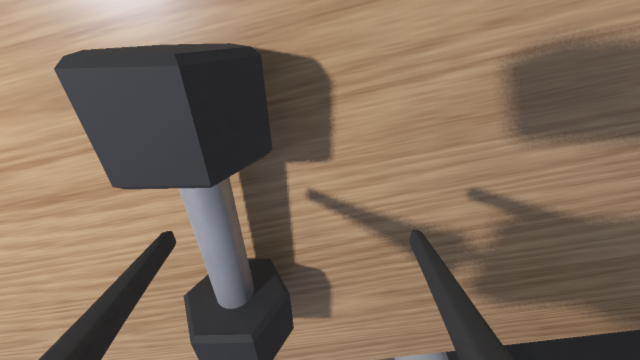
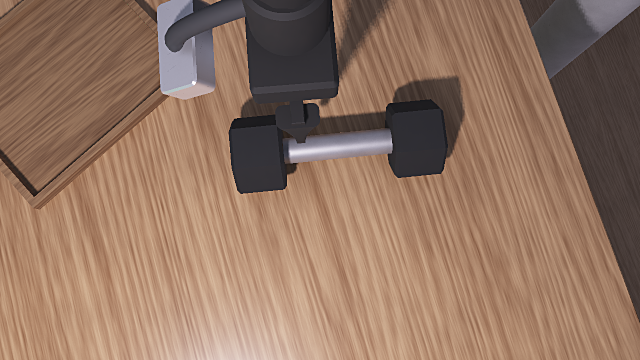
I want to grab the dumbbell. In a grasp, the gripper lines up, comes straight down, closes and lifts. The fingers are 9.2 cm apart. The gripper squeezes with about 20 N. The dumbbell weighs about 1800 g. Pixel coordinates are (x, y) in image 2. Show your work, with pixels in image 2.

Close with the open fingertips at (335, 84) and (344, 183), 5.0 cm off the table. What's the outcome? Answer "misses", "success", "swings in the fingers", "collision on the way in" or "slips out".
Way in: clear.
Between the pads: nothing. They close 0.7 cm short of it.
Answer: misses
